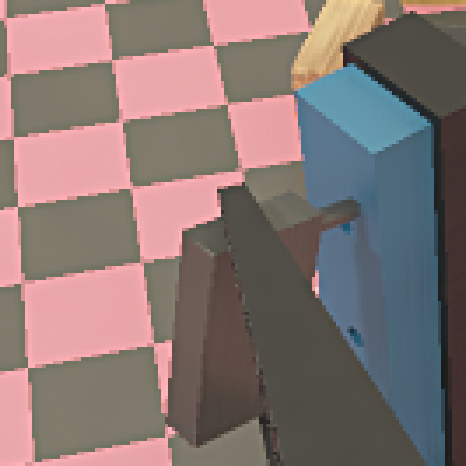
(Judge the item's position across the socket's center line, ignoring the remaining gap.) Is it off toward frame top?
Yes

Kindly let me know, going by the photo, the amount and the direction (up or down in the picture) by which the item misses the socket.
Up, 1.7 mm

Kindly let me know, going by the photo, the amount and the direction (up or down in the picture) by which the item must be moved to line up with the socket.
Down, 1.7 mm

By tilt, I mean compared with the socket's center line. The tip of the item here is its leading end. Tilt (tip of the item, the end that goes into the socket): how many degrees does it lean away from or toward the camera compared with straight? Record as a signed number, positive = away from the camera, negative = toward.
16°

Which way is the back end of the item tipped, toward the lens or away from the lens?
Toward the lens

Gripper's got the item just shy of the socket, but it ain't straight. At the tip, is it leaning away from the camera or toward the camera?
Away

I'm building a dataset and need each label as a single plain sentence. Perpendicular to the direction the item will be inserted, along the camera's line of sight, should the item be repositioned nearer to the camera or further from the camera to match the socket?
It should be repositioned further from the camera.

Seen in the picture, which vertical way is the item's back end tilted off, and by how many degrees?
Up, 5°

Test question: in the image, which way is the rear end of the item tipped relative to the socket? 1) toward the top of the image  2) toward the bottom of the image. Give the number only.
1
